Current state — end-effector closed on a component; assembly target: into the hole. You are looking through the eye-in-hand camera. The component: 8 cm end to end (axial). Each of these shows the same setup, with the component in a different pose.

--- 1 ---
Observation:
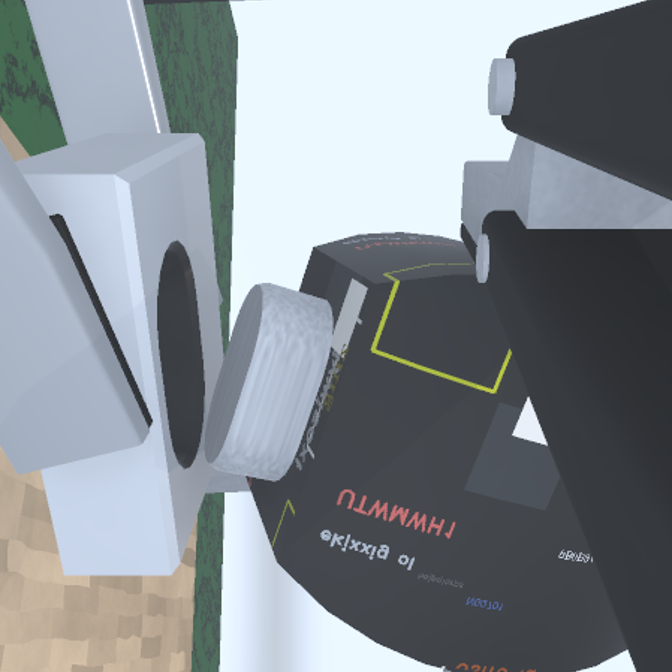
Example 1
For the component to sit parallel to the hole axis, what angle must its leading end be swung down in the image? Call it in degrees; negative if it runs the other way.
14
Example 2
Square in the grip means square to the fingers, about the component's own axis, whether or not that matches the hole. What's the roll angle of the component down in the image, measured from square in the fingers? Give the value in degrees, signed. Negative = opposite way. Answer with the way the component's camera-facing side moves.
-5
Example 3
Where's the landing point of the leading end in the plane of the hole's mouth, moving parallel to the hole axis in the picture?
(182, 374)
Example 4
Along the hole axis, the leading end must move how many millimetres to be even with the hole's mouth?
7.0 mm

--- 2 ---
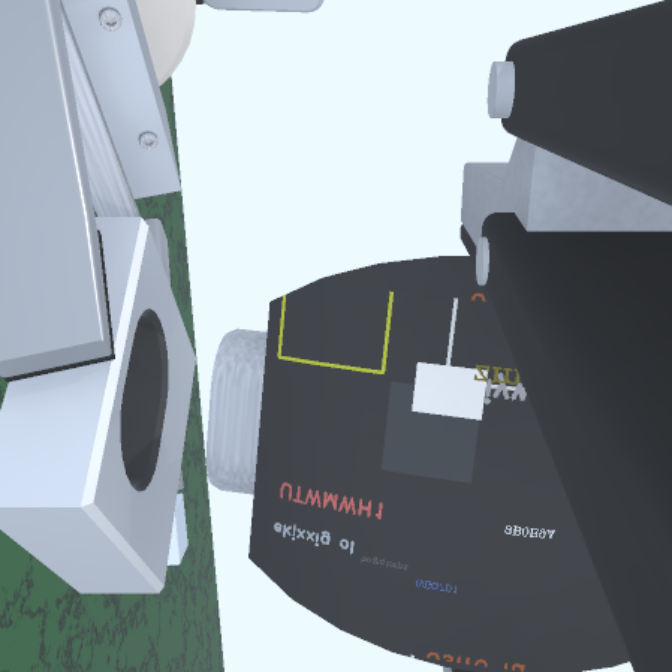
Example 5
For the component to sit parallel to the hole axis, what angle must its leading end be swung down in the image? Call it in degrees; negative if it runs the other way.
7
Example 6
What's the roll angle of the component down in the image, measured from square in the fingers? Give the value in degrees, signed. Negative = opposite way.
-17
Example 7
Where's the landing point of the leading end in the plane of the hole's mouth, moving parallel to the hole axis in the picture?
(144, 409)
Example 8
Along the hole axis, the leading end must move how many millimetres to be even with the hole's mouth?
13.5 mm

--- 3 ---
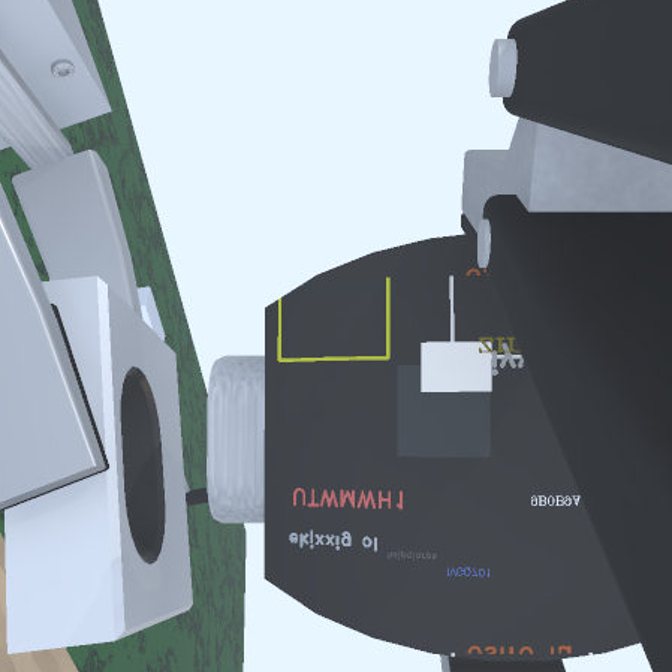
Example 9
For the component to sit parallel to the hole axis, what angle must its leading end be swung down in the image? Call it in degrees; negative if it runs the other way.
7
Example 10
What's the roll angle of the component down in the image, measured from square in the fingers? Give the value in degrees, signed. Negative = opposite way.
-27
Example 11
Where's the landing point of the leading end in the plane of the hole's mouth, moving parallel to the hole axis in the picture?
(141, 447)
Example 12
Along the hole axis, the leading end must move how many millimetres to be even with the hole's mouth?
12.7 mm

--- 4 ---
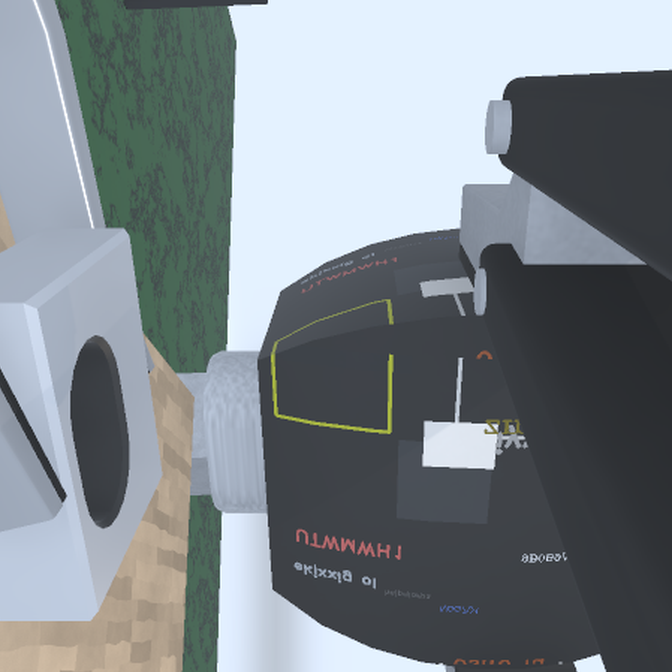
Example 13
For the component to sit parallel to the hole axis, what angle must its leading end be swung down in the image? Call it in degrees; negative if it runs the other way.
0
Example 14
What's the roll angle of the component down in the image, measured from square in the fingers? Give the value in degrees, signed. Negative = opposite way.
0
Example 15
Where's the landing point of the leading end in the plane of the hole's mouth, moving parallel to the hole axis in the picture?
(103, 433)
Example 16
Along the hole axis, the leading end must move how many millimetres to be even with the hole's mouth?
18.9 mm

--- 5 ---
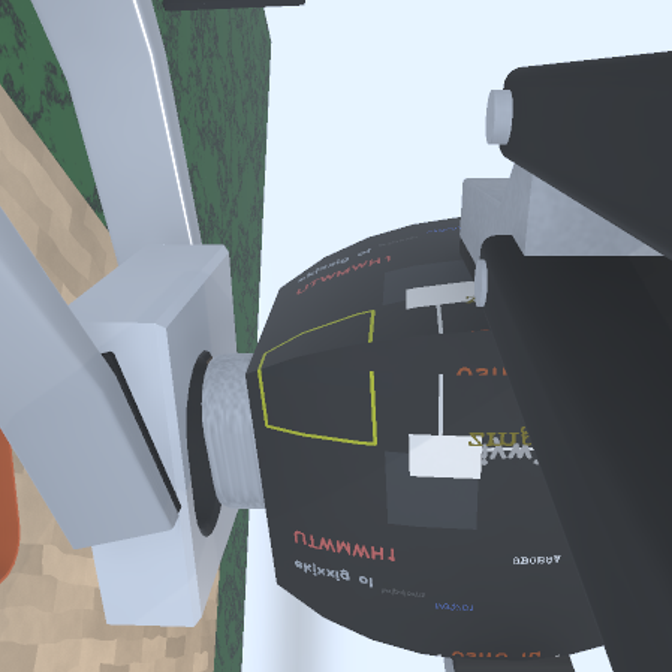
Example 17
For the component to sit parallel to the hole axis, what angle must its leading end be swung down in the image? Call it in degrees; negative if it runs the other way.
-2
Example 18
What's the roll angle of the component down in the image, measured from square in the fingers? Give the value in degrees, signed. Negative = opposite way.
5
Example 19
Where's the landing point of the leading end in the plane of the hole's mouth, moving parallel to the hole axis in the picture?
(207, 432)
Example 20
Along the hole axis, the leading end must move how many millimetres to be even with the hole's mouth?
2.4 mm

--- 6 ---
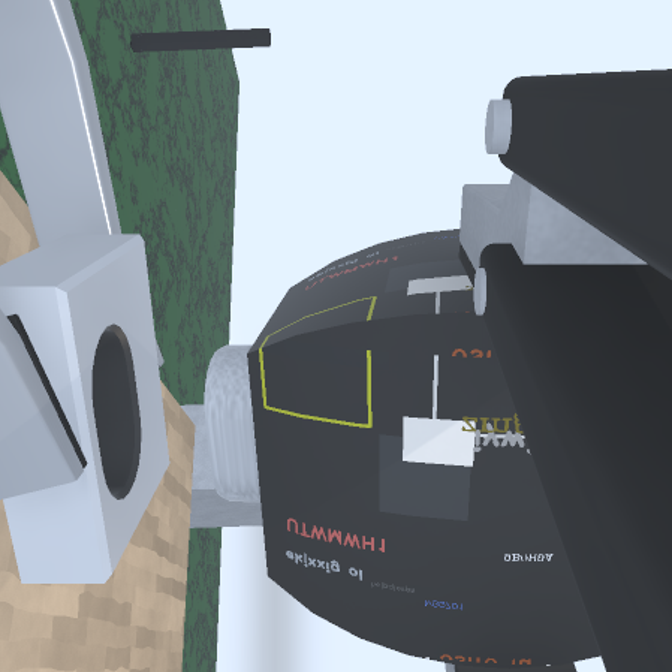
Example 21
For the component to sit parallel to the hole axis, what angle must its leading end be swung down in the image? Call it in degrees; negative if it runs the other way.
2
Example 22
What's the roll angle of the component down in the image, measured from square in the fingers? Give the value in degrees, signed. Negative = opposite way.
0
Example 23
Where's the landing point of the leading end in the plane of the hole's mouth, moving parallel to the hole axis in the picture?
(103, 423)
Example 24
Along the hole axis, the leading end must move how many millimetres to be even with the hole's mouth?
20.7 mm

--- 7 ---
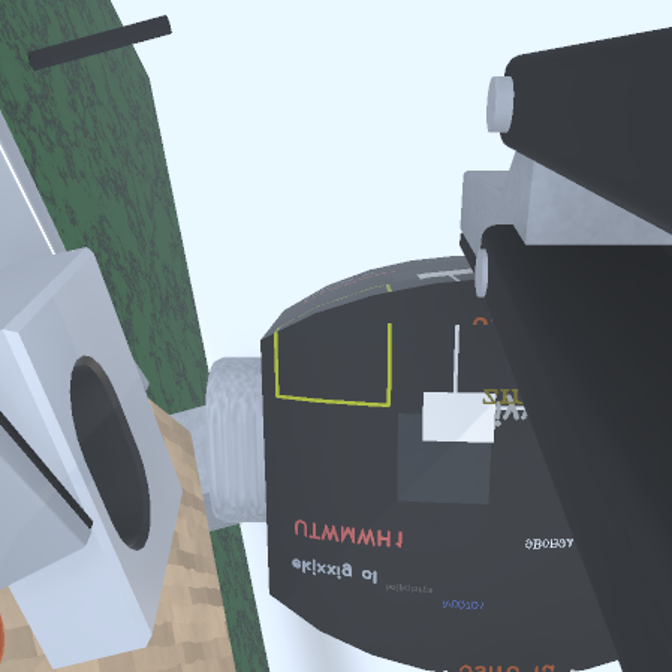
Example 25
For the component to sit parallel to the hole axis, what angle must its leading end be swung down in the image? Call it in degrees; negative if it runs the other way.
13
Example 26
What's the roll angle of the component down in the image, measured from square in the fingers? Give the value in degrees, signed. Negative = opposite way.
-11
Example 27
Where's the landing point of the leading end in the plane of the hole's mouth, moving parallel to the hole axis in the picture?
(126, 461)
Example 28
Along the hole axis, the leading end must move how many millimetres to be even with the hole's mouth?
15.6 mm

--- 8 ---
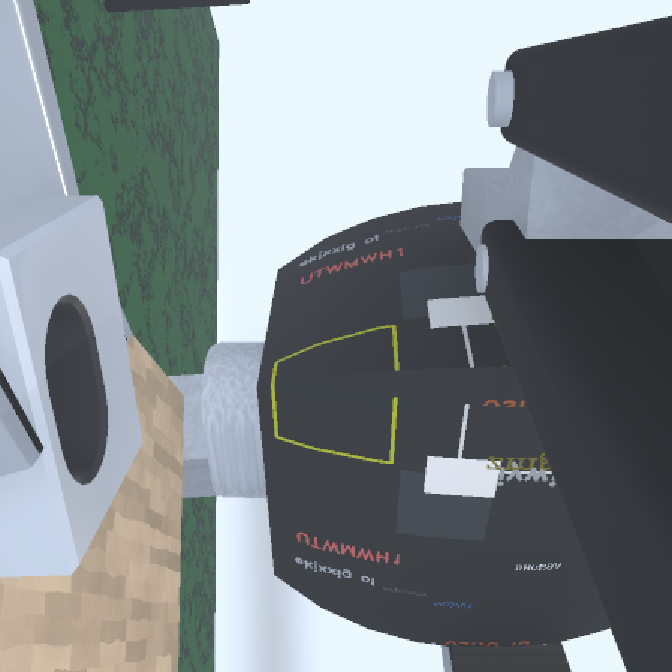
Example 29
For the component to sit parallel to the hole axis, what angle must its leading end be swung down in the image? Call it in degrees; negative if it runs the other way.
2
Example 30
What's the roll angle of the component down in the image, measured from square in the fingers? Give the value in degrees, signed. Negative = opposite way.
13
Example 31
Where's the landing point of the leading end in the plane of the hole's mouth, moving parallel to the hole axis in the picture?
(72, 425)
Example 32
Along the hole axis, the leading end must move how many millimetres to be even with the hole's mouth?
23.6 mm
